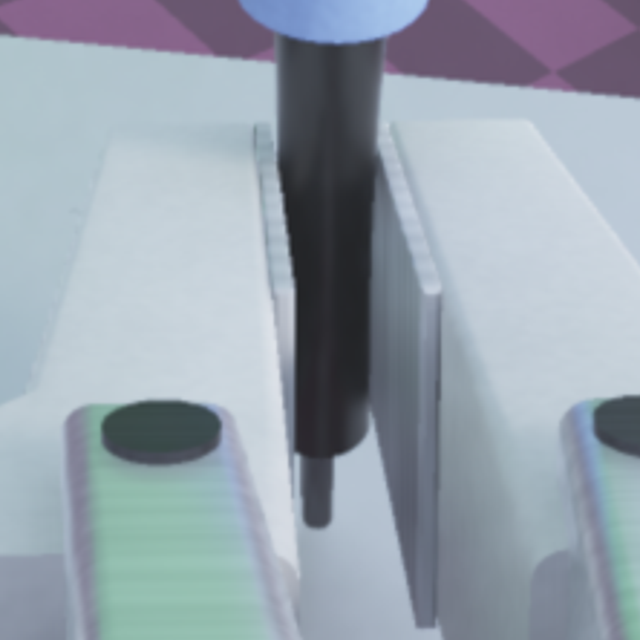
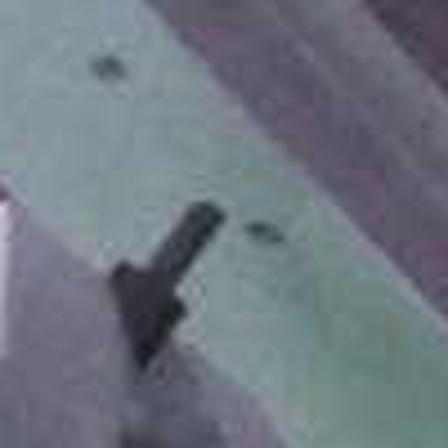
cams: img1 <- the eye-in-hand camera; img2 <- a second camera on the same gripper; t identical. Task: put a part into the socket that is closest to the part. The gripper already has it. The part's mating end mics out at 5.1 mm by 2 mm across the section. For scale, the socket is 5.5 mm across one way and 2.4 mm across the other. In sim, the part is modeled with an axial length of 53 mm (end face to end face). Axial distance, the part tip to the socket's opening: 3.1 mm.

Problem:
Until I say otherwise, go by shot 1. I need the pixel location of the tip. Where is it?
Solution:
(315, 502)
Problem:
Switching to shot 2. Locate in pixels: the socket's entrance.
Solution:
(264, 233)
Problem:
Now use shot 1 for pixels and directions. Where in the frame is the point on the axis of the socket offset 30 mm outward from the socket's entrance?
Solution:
(282, 160)
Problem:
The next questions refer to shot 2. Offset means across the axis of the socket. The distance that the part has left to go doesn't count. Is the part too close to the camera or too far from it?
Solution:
Too close
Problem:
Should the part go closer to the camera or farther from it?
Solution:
Farther
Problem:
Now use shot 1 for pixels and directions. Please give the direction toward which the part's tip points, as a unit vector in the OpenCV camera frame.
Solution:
[0.00, 0.88, 0.48]
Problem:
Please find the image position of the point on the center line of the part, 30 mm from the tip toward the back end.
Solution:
(327, 132)
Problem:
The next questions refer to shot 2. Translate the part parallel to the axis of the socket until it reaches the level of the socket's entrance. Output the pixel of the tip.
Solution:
(234, 181)
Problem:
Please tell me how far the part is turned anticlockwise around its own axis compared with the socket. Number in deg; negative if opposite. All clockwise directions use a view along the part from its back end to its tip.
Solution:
+2
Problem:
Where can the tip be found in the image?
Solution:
(210, 208)
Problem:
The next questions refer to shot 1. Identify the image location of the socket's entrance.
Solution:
(226, 486)
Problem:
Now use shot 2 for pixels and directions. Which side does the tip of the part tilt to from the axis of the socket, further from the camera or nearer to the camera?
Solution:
Nearer
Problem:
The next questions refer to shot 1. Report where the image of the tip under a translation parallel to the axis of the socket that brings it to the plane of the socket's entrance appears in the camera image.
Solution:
(309, 531)
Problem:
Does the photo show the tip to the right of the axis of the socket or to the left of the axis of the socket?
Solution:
Right
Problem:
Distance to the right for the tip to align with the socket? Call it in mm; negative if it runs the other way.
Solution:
-6
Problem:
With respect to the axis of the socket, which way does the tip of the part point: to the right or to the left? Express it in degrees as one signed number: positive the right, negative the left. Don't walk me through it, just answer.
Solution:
+7
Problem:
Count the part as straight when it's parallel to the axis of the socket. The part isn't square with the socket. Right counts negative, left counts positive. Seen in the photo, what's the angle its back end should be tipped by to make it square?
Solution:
-7°
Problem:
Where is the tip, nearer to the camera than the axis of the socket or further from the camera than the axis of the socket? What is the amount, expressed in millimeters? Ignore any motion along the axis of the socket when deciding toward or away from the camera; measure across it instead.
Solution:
Nearer, 2 mm
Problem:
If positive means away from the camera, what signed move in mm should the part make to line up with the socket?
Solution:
+2 mm
